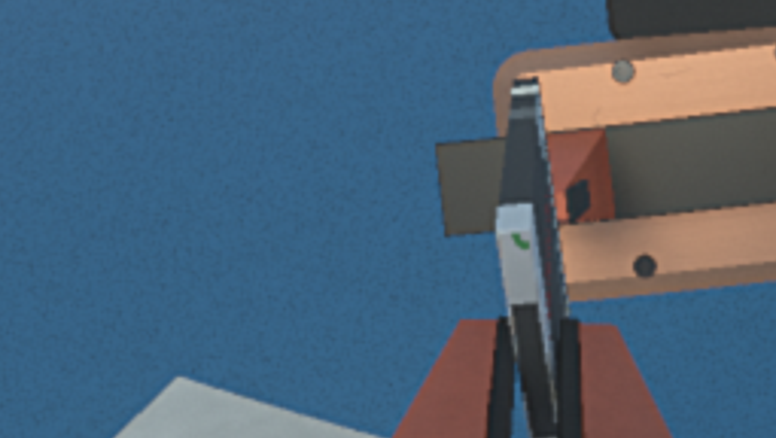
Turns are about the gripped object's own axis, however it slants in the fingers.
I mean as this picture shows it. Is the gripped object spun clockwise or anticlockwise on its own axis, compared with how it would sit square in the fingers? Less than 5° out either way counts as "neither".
anticlockwise
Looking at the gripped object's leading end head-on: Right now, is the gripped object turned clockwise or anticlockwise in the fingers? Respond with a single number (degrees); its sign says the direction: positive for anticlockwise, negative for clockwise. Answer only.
-9
